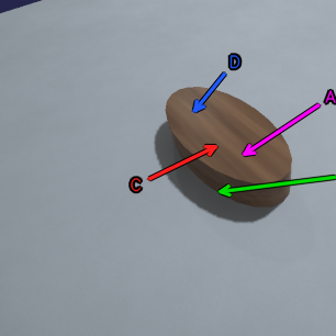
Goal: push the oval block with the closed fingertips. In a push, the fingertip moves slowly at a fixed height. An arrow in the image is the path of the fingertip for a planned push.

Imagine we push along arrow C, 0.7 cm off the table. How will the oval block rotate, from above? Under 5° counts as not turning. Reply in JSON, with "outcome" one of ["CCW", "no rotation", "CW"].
{"outcome": "no rotation"}
